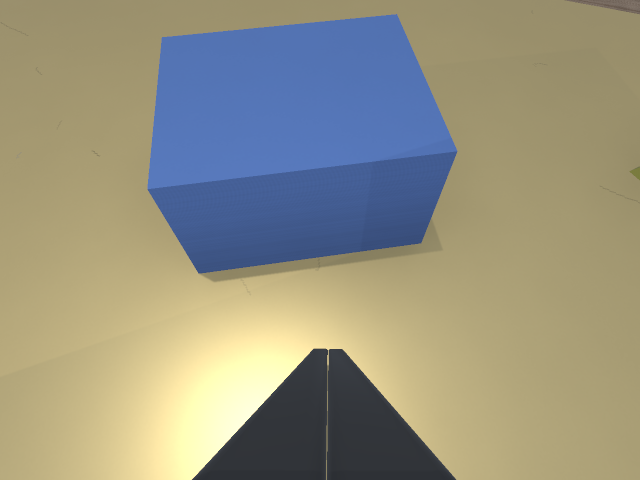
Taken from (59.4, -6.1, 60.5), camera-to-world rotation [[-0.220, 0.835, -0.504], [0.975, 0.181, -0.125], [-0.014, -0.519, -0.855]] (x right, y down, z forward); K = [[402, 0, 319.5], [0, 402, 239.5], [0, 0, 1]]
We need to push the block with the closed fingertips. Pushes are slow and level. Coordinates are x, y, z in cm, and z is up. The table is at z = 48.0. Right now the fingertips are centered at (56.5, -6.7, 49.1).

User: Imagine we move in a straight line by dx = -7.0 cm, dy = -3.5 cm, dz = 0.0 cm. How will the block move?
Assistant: It slides, and turns clockwise by about 20° (seen from above).

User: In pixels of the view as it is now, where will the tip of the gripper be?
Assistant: (275, 158)

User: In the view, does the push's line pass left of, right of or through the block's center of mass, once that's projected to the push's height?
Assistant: Left of it
